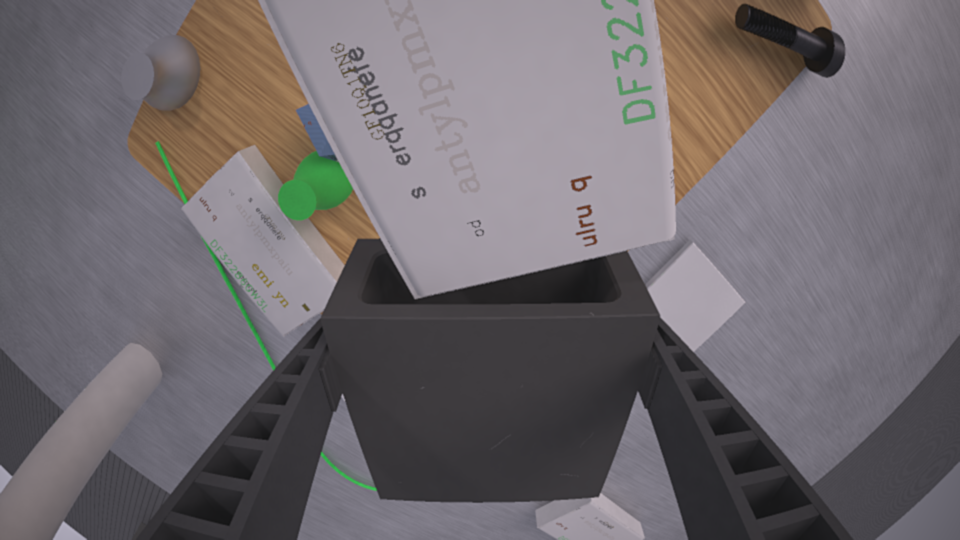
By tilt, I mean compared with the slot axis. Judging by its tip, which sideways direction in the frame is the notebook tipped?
Right
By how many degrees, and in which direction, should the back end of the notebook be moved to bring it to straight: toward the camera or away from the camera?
11°, away from the camera
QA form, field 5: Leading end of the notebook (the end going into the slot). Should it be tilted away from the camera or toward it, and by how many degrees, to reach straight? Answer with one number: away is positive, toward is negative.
-11°
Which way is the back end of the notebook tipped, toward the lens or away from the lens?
Toward the lens
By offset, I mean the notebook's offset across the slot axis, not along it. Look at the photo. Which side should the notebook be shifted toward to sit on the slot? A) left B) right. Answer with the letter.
A
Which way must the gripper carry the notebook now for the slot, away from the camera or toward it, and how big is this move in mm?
Away from the camera, 1 mm.
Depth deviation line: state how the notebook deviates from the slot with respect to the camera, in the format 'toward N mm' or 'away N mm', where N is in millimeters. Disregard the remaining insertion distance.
toward 1 mm
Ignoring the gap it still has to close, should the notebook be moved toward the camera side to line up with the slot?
No
